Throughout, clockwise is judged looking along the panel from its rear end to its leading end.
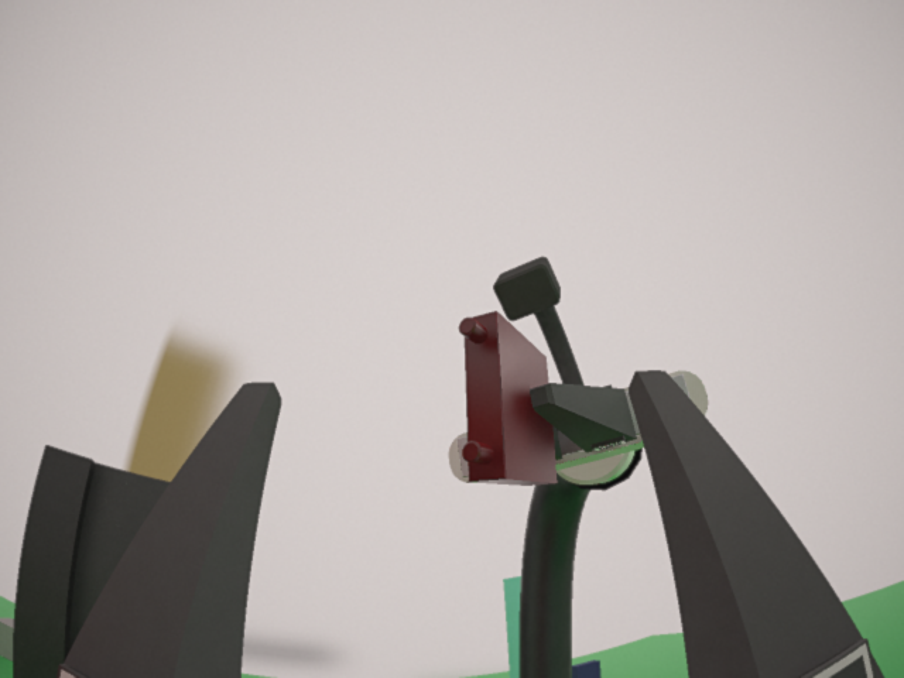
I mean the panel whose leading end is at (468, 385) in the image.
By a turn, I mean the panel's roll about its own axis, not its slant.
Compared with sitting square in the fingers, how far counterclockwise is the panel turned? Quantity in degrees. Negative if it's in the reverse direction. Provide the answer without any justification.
+7
